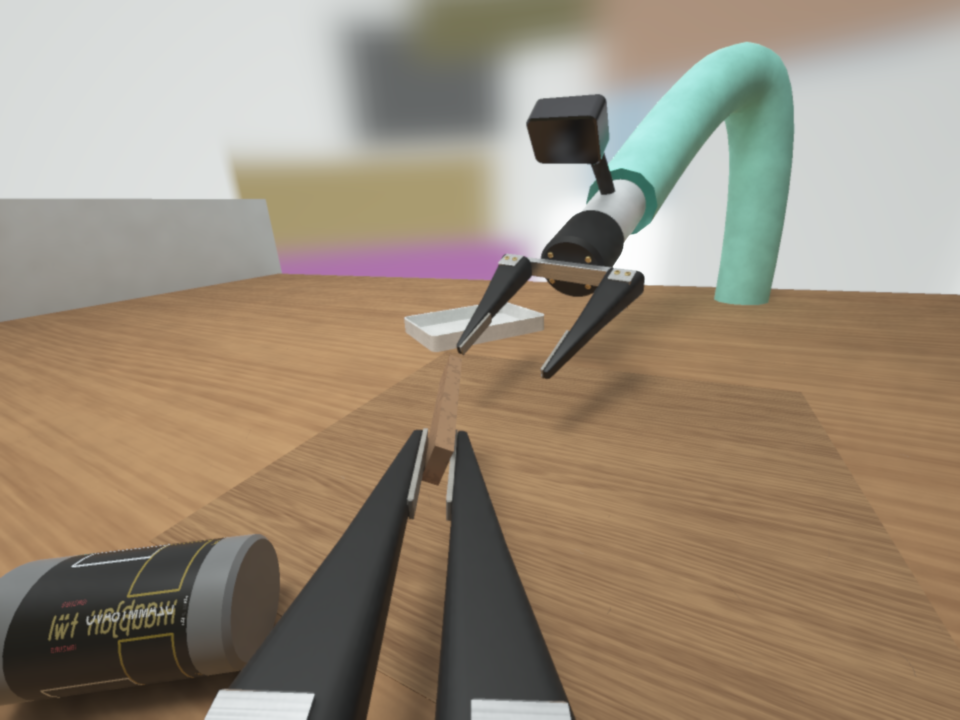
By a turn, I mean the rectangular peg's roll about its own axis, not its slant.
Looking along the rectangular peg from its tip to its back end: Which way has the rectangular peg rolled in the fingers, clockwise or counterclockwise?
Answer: Counterclockwise
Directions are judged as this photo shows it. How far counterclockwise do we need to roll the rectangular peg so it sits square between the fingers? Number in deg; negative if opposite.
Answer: 20
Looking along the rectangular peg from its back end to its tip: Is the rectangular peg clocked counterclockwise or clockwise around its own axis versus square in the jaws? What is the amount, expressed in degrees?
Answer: 20° clockwise
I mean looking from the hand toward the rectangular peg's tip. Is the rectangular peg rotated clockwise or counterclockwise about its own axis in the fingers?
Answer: Clockwise
